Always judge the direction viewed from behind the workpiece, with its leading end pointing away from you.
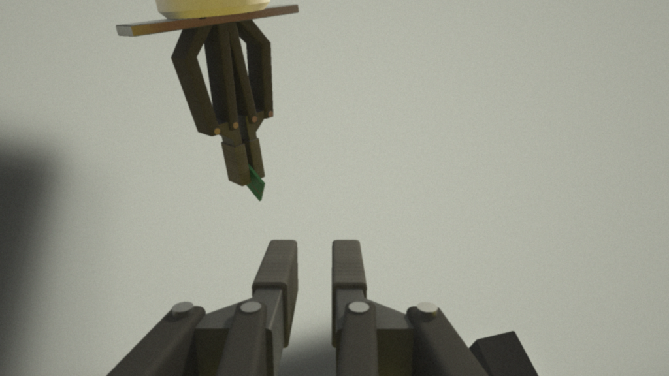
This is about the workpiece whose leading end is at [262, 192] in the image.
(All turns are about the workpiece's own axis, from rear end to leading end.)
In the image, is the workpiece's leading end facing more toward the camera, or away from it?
Toward
